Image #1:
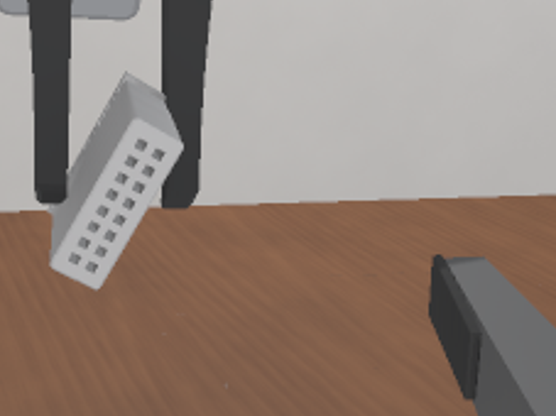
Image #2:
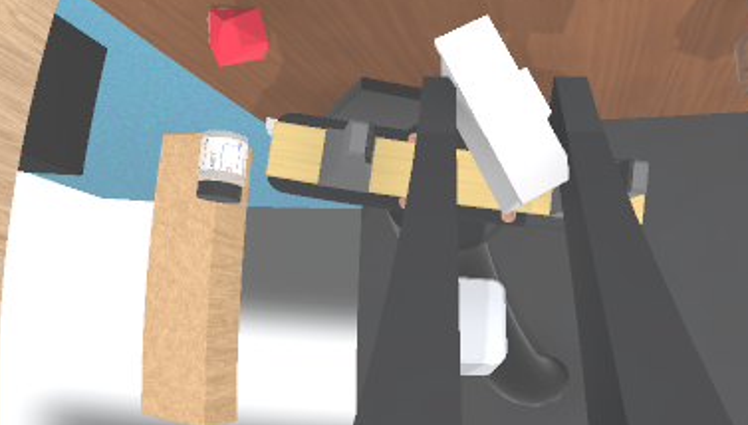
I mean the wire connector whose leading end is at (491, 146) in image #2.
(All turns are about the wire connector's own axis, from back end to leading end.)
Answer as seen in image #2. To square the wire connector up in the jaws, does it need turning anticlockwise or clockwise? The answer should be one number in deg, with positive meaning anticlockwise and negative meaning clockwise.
-27

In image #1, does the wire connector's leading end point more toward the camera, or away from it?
toward

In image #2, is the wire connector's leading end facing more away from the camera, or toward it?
away
